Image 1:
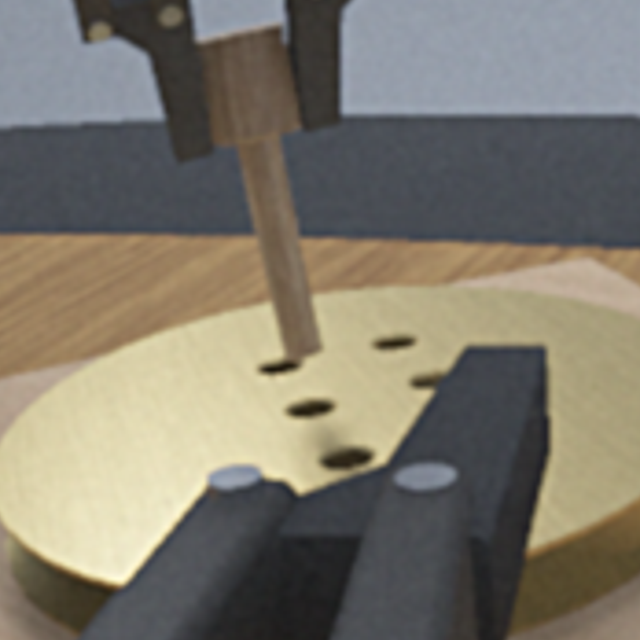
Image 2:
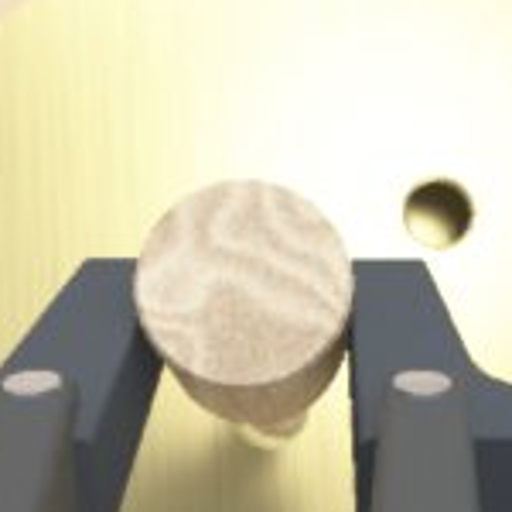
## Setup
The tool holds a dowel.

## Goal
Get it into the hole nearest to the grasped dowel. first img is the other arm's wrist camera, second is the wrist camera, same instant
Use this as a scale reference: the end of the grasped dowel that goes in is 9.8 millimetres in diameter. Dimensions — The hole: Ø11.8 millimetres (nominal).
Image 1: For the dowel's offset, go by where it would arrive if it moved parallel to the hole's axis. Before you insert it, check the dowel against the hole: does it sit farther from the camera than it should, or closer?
Closer
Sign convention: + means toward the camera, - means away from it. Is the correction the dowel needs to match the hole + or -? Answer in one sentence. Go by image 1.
The correction is -.
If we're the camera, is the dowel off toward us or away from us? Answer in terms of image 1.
toward us
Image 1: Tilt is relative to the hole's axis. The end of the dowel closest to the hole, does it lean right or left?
It leans right.
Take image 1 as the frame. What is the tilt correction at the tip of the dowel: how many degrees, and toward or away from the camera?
4° away from the camera
